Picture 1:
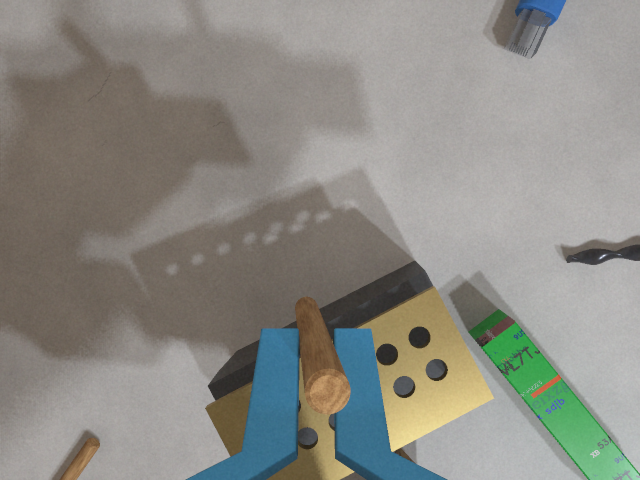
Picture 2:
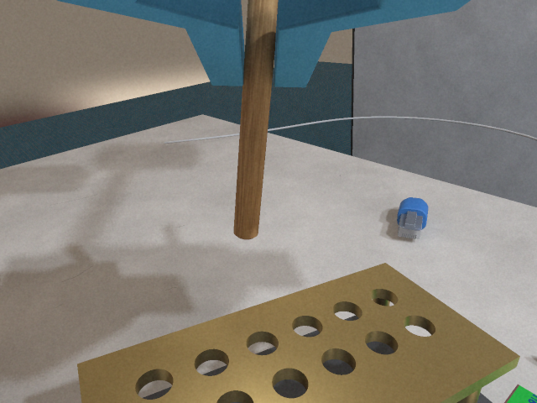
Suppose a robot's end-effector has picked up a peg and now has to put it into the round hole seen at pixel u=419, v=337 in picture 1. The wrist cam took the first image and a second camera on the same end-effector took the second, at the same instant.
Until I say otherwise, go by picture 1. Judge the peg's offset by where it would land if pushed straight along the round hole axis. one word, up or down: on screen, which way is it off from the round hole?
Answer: up

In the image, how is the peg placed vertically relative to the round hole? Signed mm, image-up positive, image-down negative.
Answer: +11.3 mm

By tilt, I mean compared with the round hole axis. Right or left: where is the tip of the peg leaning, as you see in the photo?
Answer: left

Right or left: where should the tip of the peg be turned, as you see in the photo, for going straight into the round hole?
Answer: right

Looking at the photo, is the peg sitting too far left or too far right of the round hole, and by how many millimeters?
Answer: Too far left, 36.0 mm
